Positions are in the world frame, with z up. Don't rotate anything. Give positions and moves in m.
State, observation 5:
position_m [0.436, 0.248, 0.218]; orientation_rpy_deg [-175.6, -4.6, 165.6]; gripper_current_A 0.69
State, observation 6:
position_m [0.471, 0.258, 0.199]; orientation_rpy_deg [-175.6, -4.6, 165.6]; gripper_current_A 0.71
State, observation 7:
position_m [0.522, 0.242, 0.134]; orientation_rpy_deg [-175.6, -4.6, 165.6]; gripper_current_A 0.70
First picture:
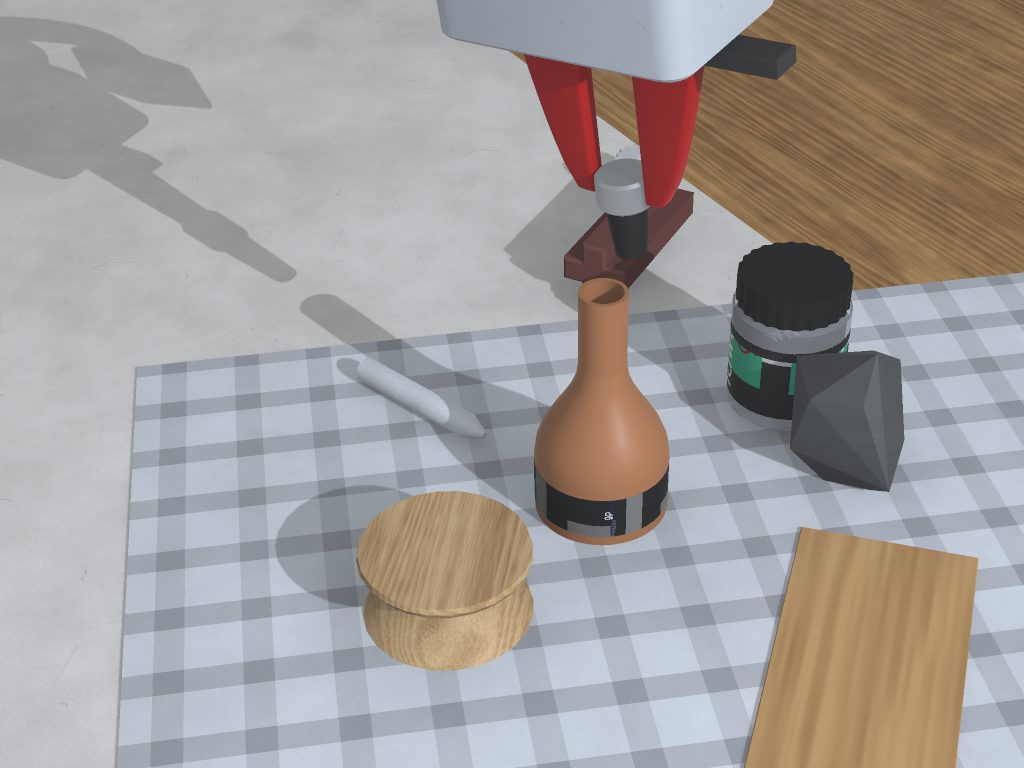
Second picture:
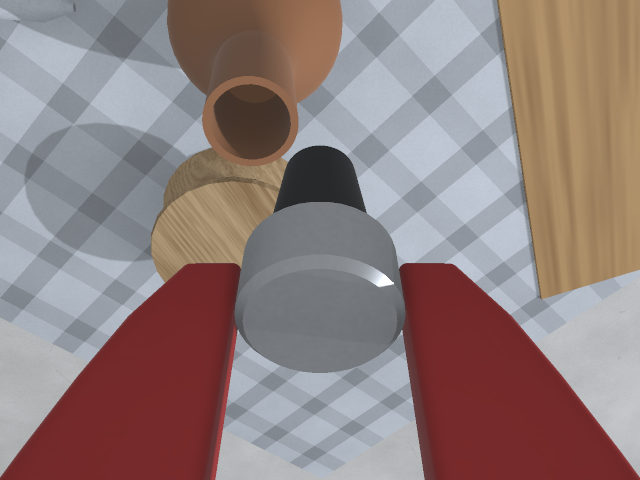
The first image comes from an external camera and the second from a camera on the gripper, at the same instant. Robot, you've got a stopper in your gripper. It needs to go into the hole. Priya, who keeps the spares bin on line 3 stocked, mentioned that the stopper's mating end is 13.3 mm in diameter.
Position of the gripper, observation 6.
[0.471, 0.258, 0.199]
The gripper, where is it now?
[0.522, 0.242, 0.134]
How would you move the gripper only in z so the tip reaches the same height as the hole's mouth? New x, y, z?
[0.522, 0.242, 0.114]
